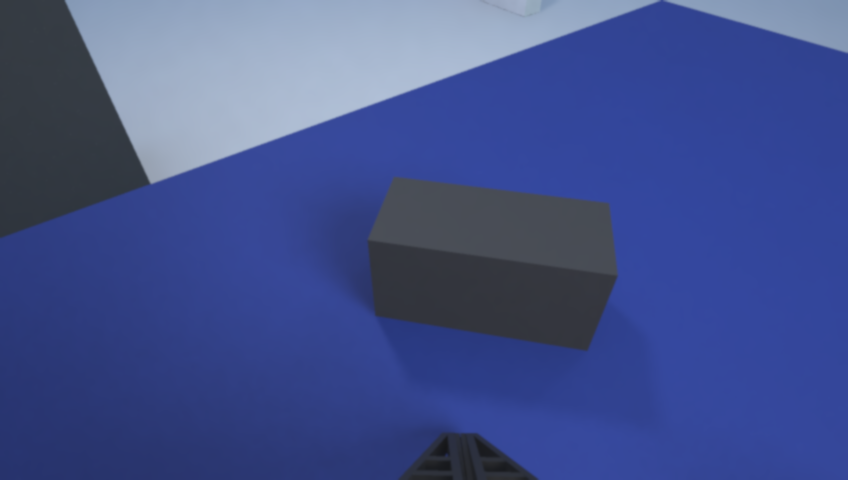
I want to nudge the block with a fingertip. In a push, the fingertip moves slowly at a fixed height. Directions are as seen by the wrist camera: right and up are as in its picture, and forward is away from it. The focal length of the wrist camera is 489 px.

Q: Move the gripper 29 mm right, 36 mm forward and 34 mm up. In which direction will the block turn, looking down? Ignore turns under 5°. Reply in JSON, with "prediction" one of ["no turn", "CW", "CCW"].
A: {"prediction": "CCW"}
